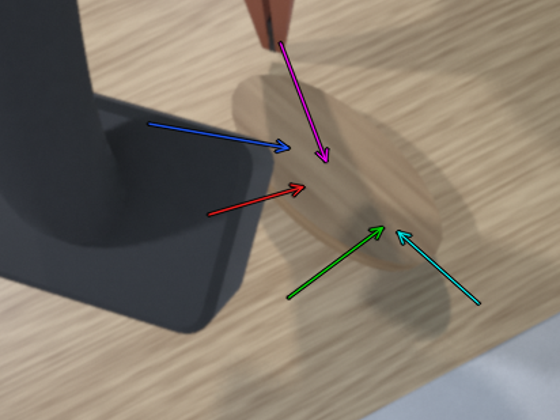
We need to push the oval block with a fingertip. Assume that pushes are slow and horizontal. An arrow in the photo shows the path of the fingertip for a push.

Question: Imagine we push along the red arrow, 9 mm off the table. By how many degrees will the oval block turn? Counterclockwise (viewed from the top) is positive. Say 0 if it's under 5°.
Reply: 0

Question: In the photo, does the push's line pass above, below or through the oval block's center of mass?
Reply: Through it

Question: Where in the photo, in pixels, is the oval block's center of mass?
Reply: (332, 175)

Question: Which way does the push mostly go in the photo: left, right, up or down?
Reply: right
